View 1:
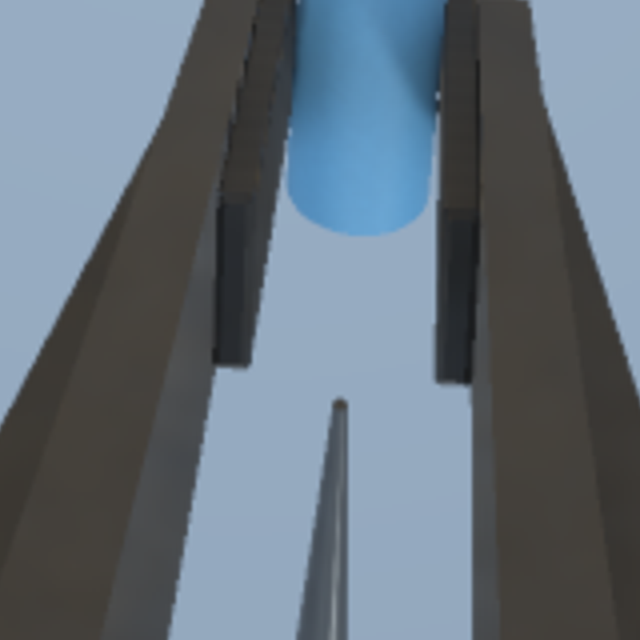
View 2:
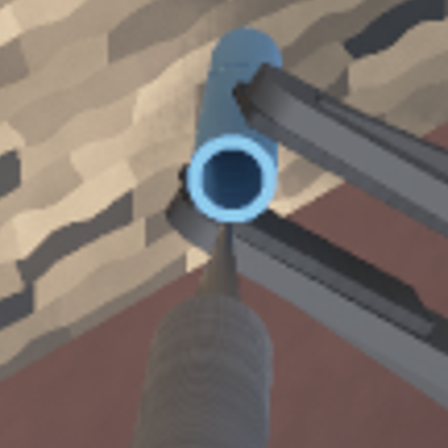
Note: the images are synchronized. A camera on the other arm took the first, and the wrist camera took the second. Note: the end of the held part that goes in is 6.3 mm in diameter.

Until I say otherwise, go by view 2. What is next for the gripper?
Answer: It's lined up and straight, so slide it straight in.
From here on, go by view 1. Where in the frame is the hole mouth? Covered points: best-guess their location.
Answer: [357, 185]
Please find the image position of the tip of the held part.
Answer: [340, 404]
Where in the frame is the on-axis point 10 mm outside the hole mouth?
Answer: [349, 288]
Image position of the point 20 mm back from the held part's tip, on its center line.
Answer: [326, 584]
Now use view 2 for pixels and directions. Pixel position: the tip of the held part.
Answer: [226, 227]
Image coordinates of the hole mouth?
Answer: [232, 179]
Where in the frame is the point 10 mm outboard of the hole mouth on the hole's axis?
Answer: [229, 200]
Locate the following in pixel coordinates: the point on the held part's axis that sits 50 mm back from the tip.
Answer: [208, 374]
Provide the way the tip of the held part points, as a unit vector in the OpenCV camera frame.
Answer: [0.08, -0.22, 0.97]
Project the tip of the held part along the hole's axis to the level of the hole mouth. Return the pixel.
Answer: [232, 179]
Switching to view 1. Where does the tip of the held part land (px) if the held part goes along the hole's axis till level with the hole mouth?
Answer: [357, 185]
